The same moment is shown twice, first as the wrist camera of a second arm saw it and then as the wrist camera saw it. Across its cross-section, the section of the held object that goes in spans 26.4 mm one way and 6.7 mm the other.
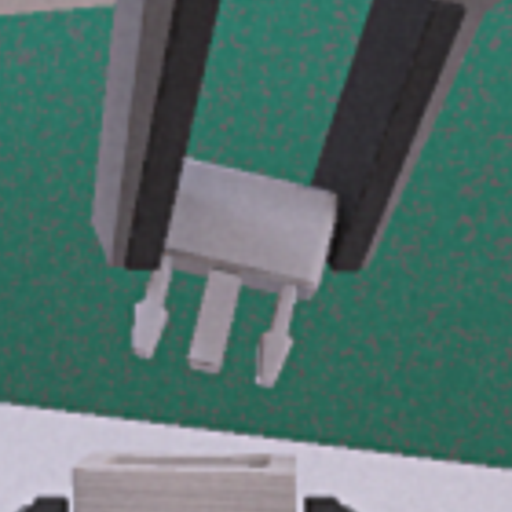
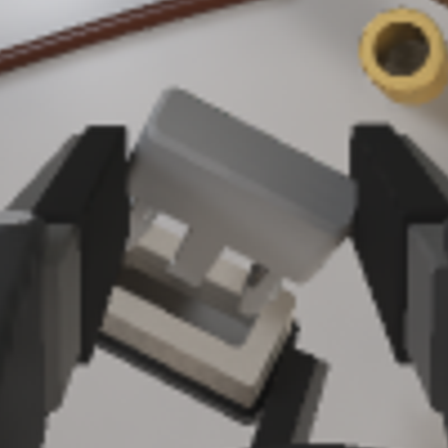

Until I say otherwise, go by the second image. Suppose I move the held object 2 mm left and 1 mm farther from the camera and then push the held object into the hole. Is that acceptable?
No. Swing the held object's back end 19° left and 5° closer to the camera, pivoting on its leading end. Twist it 4° clockwise, as seen from its back end. Then make that move, and push it straight in.
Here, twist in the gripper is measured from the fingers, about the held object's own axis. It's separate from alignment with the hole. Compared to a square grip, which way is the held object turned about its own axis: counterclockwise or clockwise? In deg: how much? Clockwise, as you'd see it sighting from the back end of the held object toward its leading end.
Clockwise, 22°
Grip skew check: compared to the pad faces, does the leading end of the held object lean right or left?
Left
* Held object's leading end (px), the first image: (203, 367)
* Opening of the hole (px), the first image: (187, 461)
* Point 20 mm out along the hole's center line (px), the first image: (187, 342)
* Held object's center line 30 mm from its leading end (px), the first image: (245, 195)
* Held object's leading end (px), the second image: (189, 263)
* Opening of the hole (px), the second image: (177, 290)
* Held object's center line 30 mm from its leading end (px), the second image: (253, 166)
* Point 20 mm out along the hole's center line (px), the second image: (171, 250)
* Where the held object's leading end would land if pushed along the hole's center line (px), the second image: (192, 294)
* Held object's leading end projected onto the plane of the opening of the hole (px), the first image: (203, 461)
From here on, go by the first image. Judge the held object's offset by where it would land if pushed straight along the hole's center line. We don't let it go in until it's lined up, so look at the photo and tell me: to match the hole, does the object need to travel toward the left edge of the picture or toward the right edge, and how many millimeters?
Toward the left edge, 3 mm
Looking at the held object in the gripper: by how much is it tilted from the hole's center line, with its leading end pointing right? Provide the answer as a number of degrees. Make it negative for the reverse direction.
-14
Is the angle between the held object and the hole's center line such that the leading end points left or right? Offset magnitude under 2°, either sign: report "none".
Left
